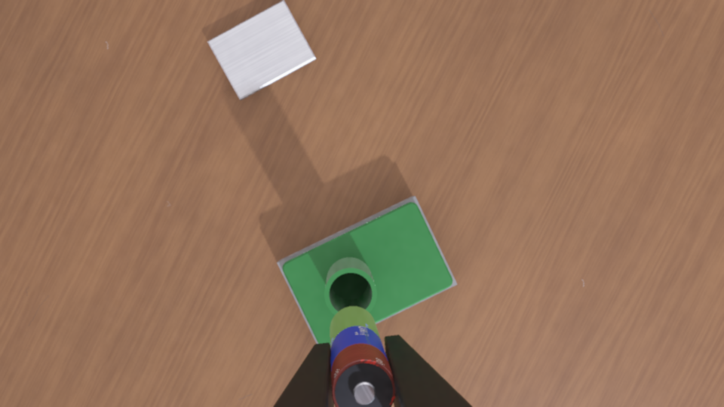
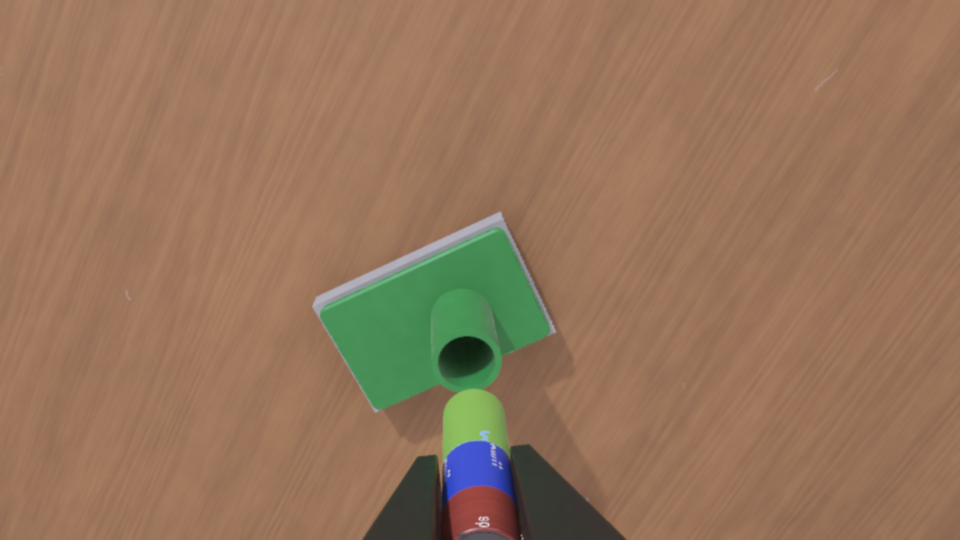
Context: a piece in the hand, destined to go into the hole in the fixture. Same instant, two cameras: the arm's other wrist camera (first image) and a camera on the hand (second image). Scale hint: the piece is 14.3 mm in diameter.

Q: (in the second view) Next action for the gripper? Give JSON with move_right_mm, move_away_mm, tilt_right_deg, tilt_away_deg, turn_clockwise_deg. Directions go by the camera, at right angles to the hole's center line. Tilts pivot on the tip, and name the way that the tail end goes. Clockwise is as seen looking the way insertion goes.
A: {"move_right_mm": -0.3, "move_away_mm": 3.9, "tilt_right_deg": 1, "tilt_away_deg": 2, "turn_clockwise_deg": 0}
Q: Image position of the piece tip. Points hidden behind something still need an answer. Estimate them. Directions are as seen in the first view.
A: (352, 328)
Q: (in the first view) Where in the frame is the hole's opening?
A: (350, 294)
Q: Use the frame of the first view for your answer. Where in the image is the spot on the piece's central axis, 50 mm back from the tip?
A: (364, 391)
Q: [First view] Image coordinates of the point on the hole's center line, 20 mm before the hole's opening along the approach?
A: (351, 305)
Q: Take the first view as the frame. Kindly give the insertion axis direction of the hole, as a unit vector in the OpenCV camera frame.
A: [-0.04, -0.03, 1.00]
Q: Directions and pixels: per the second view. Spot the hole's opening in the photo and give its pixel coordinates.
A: (466, 362)
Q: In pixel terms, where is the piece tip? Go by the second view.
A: (473, 415)
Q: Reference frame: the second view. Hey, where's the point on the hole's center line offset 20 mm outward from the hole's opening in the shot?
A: (470, 397)
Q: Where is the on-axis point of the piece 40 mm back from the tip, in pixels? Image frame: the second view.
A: (480, 526)
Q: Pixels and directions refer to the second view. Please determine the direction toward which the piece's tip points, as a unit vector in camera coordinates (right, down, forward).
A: [-0.04, -0.31, 0.95]
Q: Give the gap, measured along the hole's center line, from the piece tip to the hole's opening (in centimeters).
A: 3.53 cm
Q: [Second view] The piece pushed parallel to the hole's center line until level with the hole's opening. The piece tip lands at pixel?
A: (466, 349)
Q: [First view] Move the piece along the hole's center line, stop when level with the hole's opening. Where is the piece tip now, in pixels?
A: (350, 304)
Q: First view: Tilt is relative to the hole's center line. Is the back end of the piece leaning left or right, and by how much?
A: Right, 1.6°
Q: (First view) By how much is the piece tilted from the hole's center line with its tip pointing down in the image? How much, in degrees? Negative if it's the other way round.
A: -1.4
